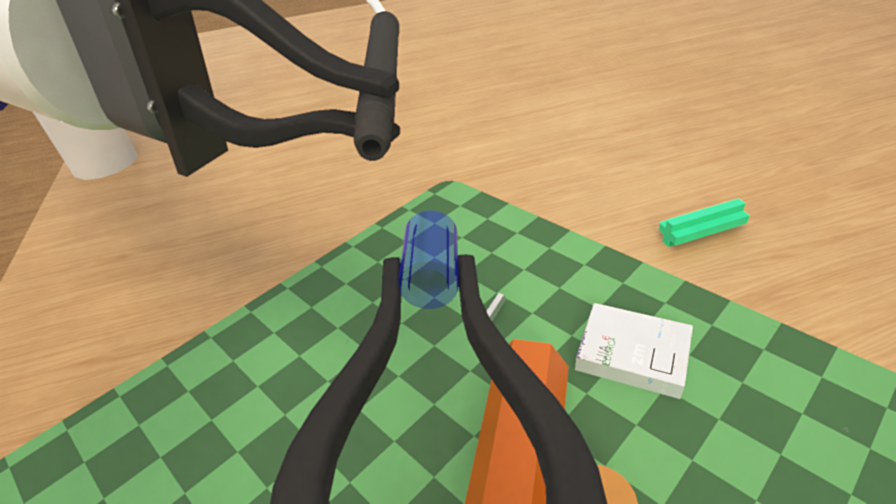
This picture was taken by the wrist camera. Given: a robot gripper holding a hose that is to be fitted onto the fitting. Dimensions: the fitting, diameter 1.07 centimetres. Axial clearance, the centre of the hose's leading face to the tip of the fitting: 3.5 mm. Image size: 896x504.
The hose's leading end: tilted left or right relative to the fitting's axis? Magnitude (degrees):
Right, 4°

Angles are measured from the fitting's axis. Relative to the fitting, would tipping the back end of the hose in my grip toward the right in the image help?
Yes

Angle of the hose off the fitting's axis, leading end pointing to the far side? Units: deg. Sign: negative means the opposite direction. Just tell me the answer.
5

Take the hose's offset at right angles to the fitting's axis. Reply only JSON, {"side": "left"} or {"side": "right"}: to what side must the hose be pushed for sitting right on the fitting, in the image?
{"side": "left"}

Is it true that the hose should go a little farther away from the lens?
No
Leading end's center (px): [431, 232]
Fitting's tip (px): [371, 148]
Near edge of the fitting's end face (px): [371, 134]
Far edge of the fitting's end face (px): [371, 161]
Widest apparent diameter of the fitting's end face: 30 px
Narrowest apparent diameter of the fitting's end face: 26 px
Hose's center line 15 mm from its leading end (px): [429, 260]
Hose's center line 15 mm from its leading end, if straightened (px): [432, 264]
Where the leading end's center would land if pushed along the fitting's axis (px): [430, 226]
